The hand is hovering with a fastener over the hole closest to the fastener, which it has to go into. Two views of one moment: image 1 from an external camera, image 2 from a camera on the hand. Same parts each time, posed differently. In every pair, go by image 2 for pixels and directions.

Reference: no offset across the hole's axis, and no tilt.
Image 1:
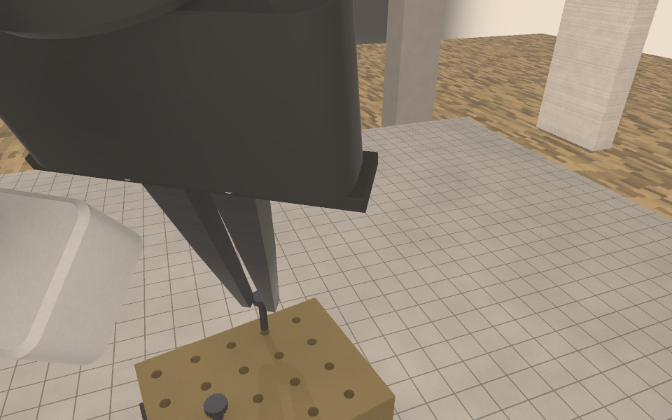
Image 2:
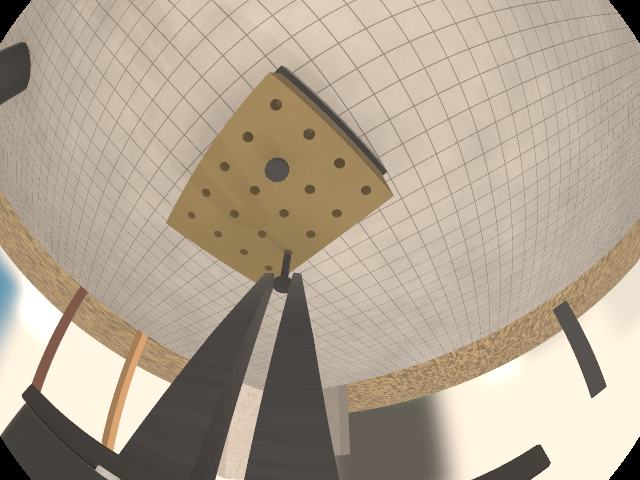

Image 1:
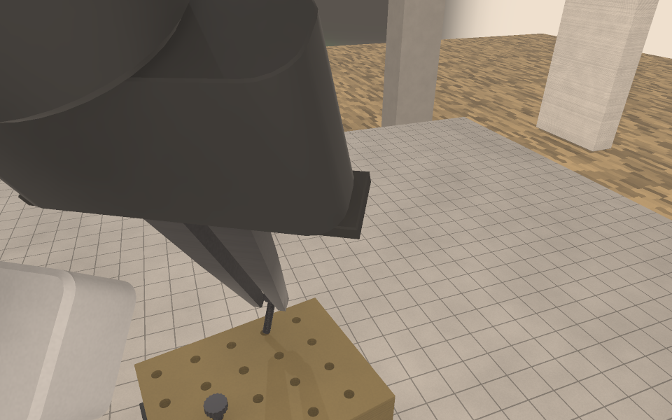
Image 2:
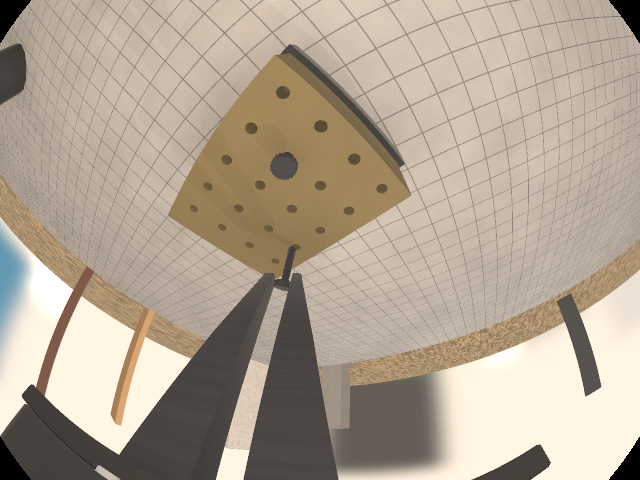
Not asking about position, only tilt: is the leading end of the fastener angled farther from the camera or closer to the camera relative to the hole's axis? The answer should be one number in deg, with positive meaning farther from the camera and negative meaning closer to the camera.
-19
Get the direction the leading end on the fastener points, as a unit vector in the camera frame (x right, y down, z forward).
[0.17, -0.89, 0.43]

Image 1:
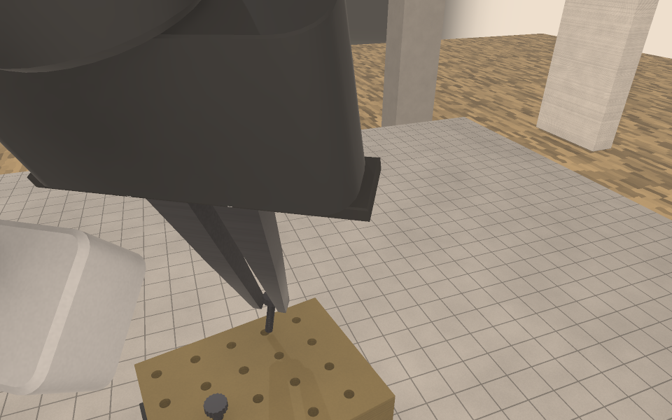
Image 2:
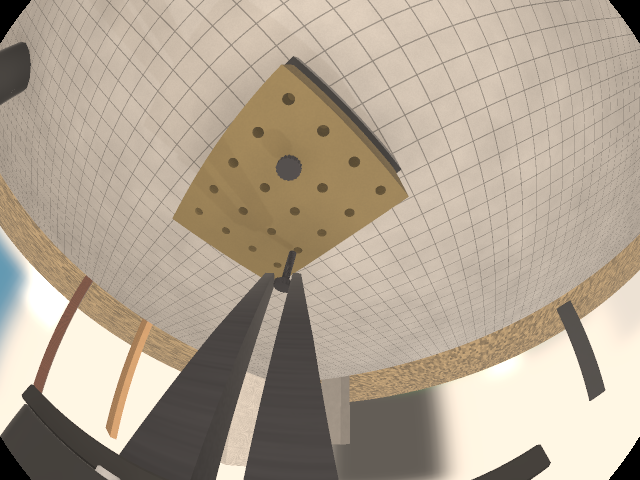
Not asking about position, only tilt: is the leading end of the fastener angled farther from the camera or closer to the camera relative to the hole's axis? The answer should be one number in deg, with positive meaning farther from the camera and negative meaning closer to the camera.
-8
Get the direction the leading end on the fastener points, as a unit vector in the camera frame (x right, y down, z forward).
[0.16, -0.74, 0.65]

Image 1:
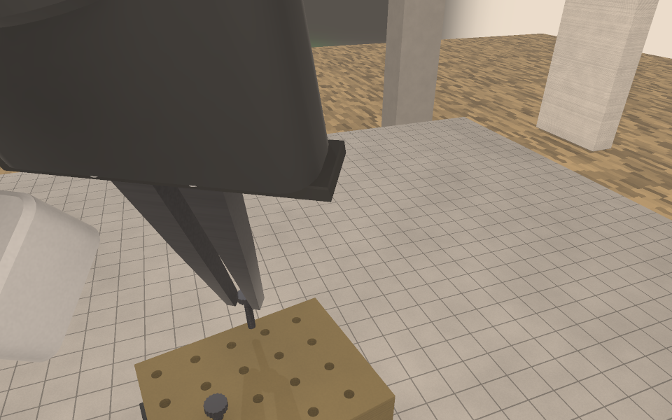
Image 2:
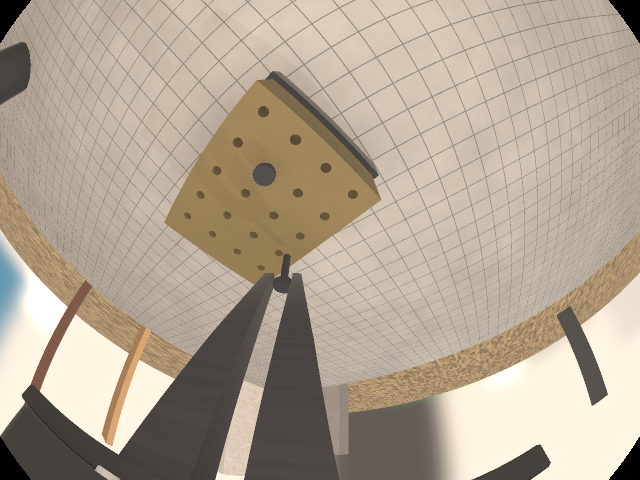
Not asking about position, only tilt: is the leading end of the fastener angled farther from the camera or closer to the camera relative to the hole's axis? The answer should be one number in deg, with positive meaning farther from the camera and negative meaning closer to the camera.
1
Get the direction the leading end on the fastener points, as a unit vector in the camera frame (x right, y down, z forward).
[-0.01, -0.62, 0.78]

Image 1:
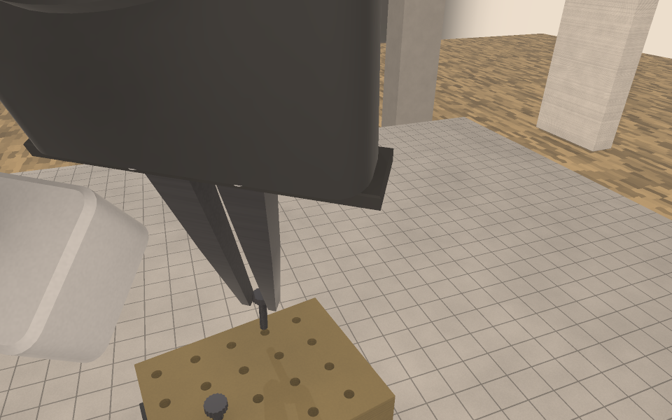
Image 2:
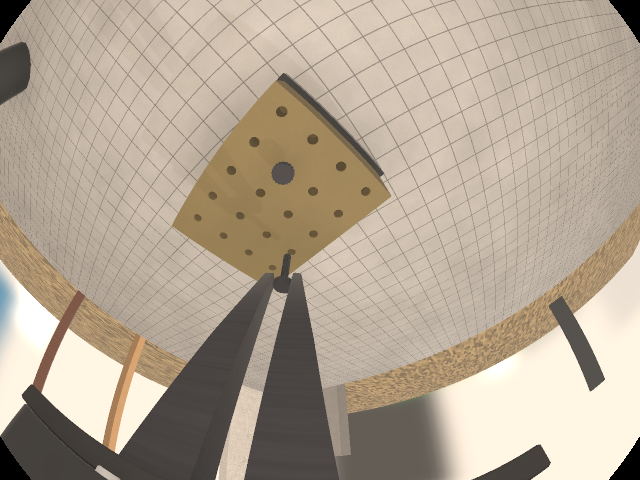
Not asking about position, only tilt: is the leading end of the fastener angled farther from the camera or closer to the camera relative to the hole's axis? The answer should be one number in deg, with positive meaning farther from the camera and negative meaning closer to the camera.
-1
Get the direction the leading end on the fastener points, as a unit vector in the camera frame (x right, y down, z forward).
[0.00, -0.63, 0.78]
